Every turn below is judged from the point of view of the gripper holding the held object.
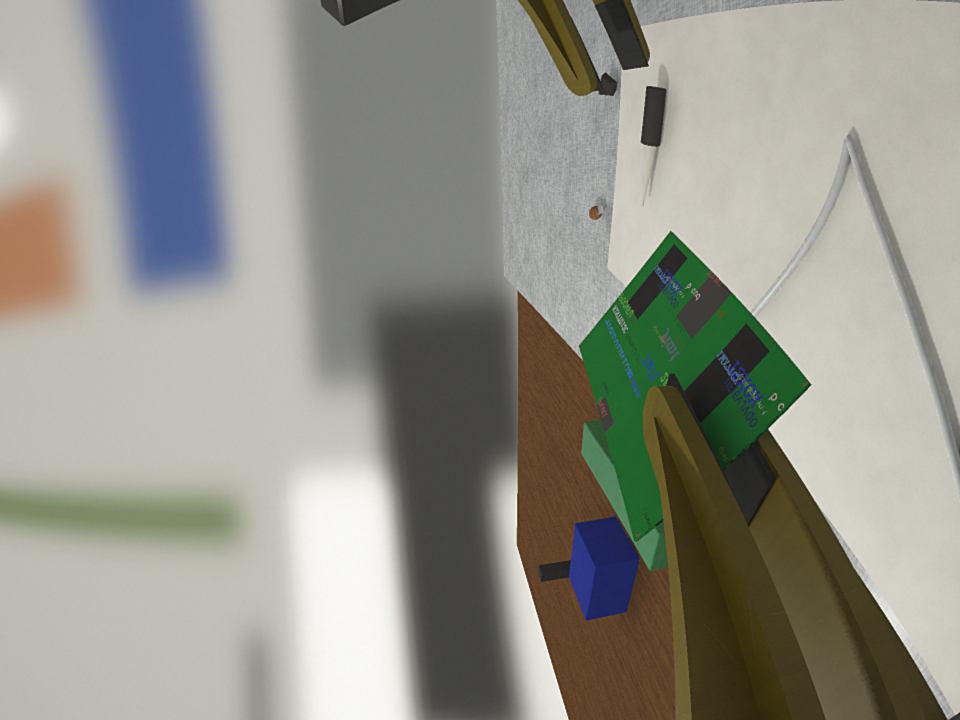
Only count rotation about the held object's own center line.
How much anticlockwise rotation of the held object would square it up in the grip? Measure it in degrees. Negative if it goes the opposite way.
31
